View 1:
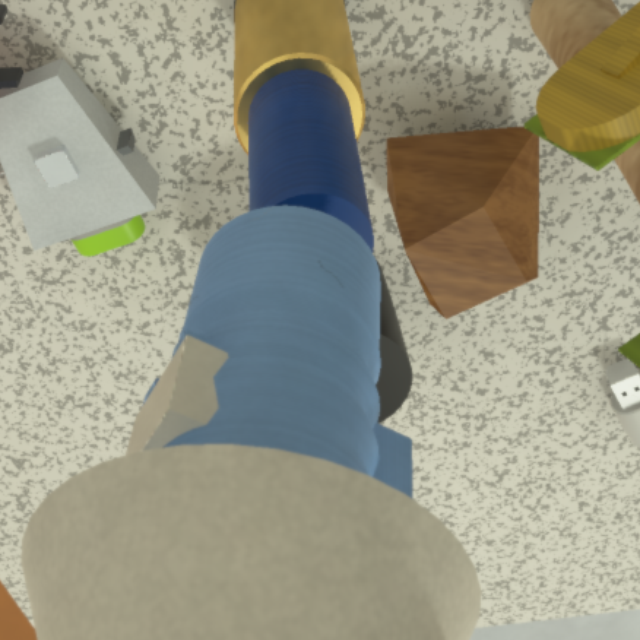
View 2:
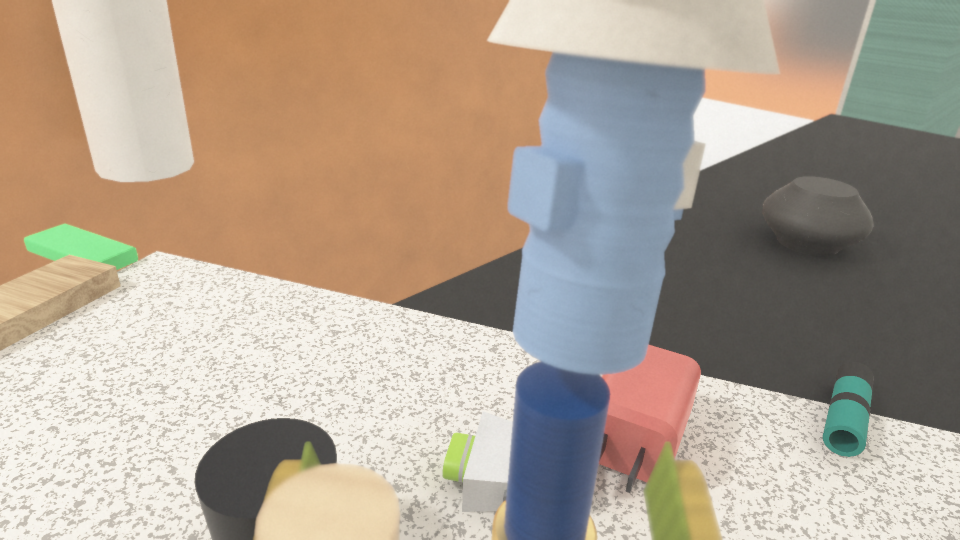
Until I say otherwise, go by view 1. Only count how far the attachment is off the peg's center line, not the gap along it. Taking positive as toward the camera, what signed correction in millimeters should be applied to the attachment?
-0.9 mm
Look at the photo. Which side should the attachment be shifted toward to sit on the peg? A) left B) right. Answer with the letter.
B
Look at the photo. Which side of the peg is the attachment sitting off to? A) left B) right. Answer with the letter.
A
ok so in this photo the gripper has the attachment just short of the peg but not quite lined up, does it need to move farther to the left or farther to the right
farther to the right
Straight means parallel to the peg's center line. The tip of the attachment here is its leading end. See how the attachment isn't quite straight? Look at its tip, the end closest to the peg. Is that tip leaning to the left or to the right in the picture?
Right
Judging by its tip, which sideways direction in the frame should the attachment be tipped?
Left
